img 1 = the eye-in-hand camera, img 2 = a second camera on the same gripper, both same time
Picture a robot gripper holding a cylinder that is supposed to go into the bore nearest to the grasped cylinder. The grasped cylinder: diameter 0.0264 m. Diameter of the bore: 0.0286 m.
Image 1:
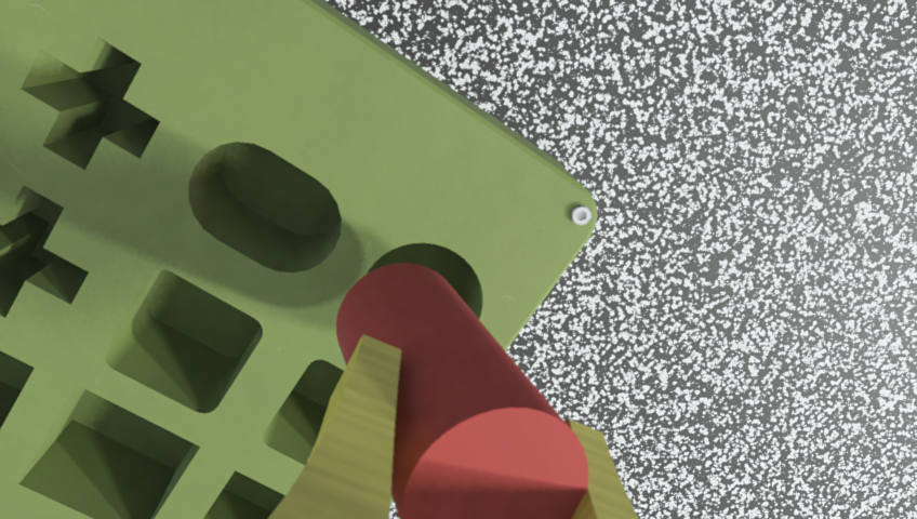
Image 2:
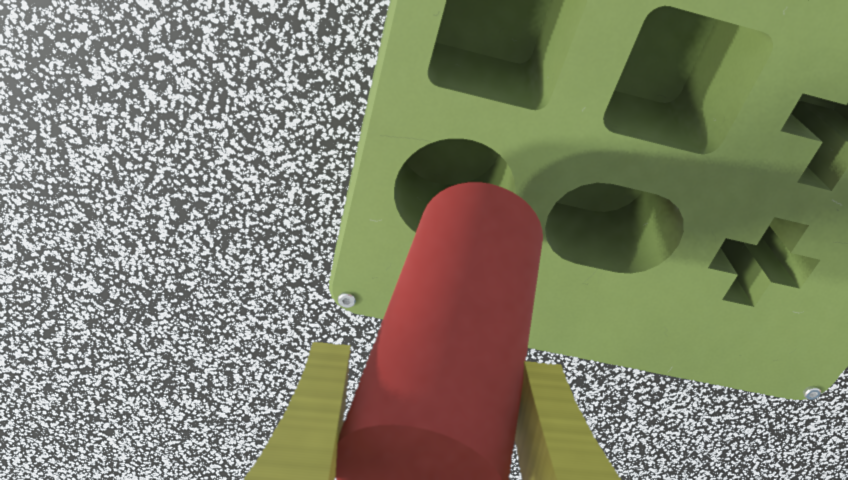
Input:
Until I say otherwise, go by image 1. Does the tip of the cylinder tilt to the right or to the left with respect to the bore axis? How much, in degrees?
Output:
left, 13°
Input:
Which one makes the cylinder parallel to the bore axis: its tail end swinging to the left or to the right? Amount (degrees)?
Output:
left, 13°
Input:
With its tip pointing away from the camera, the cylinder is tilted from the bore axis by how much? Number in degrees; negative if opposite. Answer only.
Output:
0
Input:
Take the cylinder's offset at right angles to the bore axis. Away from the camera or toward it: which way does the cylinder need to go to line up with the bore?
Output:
away
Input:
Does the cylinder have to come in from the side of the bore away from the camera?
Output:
No
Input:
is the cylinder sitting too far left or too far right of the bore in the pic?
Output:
too far left
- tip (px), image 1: [399, 323]
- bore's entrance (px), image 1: [421, 302]
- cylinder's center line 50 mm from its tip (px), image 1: [473, 451]
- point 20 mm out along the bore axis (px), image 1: [422, 337]
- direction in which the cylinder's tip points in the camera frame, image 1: [-0.29, -0.31, 0.91]
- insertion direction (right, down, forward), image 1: [-0.06, -0.32, 0.95]
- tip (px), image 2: [481, 234]
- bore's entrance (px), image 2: [454, 193]
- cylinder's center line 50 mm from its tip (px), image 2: [432, 421]
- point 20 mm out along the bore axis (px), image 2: [457, 240]
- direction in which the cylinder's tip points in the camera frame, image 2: [0.22, -0.61, 0.77]
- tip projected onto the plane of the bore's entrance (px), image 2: [476, 195]
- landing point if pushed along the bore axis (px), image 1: [400, 294]
